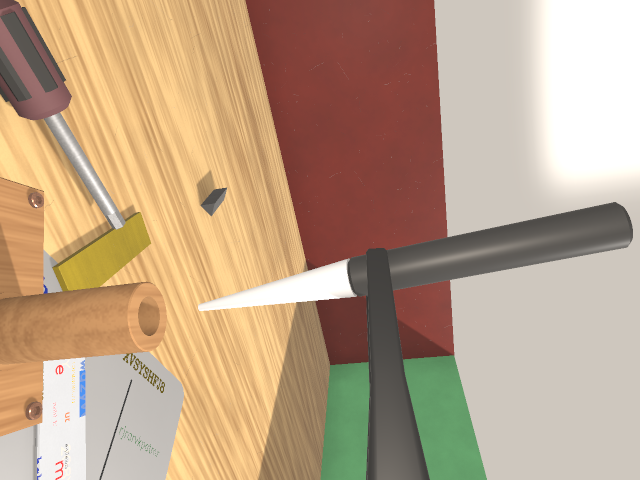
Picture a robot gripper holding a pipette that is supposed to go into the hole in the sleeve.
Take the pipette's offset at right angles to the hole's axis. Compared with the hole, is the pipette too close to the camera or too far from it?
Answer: Too far
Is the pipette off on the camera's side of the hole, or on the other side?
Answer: the other side
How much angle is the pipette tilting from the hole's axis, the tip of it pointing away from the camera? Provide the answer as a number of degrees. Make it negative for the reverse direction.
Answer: 8
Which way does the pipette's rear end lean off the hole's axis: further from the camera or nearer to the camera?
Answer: Nearer
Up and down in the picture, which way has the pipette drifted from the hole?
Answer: Up
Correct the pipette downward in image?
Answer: Yes
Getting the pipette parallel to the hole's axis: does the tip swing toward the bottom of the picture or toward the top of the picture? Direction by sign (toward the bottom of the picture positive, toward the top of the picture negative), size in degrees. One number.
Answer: -4
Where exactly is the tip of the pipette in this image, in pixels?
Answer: [199, 307]
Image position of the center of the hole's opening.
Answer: [149, 316]
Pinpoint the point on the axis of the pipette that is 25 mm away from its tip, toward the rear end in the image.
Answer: [267, 294]
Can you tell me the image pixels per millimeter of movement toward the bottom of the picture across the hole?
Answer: 3.0
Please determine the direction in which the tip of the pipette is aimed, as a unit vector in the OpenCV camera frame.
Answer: [-0.94, 0.21, 0.28]
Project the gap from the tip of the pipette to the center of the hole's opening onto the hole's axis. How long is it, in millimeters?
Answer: 17.3 mm
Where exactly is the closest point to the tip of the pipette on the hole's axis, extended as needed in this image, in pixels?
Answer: [197, 311]
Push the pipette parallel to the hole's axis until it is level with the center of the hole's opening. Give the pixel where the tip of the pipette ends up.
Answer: [152, 312]
